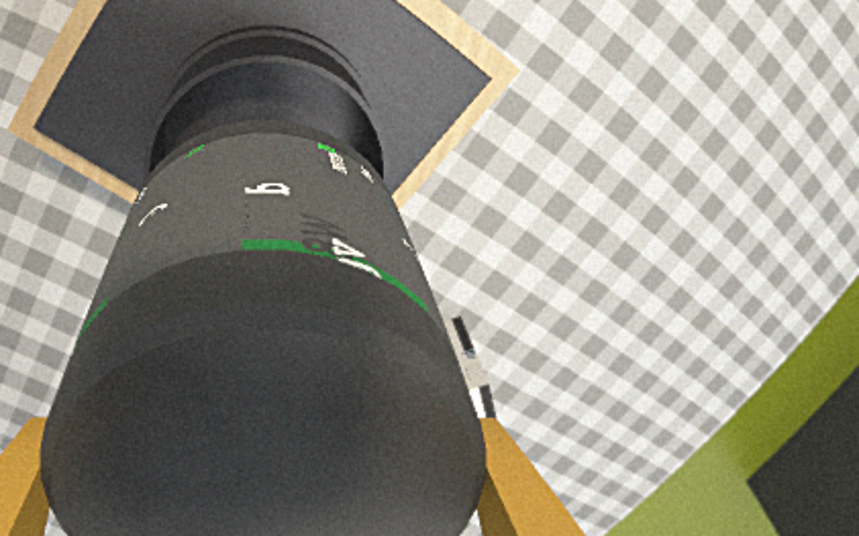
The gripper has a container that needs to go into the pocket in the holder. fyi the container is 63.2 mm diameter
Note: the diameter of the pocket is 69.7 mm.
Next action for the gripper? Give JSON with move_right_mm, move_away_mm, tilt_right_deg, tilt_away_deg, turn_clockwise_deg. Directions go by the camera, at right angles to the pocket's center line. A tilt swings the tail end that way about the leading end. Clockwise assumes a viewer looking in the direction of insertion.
{"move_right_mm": 0.6, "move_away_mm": 1.6, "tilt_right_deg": 0, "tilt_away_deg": 0, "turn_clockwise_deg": 0}
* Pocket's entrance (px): (266, 176)
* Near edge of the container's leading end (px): (264, 126)
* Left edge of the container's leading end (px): (136, 251)
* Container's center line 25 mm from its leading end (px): (264, 307)
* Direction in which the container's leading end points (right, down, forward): [-0.01, -0.57, 0.82]
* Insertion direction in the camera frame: [-0.01, -0.57, 0.82]
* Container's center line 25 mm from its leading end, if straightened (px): (264, 307)
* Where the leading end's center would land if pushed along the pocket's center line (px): (264, 171)
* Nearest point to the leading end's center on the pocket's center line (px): (266, 256)
